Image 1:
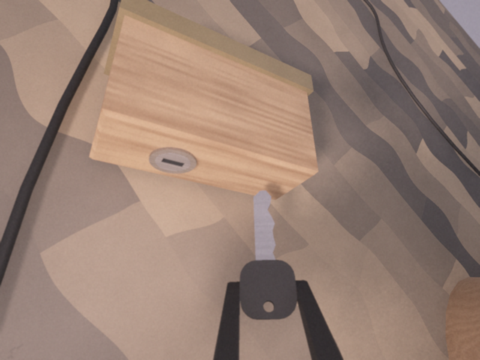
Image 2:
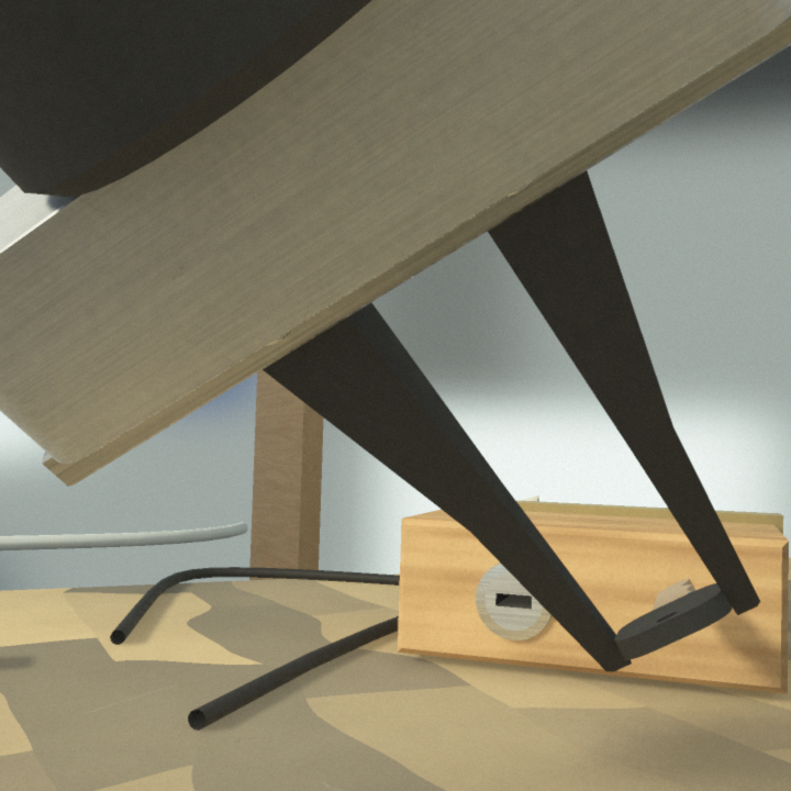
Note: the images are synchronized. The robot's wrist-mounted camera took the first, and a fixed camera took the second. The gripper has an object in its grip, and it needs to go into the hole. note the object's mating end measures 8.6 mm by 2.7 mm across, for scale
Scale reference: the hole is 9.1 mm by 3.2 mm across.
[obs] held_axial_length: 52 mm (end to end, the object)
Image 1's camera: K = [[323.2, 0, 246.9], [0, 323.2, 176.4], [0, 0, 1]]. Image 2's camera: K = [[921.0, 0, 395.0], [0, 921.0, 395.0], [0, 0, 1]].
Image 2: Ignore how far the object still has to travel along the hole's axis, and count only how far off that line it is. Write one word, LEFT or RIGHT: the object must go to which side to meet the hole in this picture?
LEFT

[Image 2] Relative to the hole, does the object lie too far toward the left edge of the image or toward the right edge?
It lies too far toward the right edge.

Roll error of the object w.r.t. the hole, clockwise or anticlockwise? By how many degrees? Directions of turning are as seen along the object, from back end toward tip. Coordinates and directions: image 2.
anticlockwise, 30 deg

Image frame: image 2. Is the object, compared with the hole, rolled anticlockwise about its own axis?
yes

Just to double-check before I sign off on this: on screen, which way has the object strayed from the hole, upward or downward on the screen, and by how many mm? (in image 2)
Upward, 6 mm

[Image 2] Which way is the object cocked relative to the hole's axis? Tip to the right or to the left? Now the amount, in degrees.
0 deg
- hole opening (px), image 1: [172, 162]
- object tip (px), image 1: [262, 191]
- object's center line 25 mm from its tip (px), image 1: [265, 247]
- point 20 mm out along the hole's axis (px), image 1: [168, 206]
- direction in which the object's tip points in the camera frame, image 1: [-0.02, -0.88, 0.47]
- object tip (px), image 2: [678, 588]
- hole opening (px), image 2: [513, 600]
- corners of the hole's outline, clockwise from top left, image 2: [495, 592], [532, 595], [531, 609], [495, 605]
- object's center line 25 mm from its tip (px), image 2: [675, 606]
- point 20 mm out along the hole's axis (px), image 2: [496, 614]
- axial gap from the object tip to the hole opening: 8 mm
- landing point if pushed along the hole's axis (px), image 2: [679, 583]
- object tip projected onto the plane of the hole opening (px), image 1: [262, 175]

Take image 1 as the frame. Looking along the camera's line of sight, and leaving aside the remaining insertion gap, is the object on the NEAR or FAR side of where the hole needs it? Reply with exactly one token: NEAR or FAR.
FAR

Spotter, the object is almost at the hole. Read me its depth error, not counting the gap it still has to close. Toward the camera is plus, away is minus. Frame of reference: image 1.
-10 mm
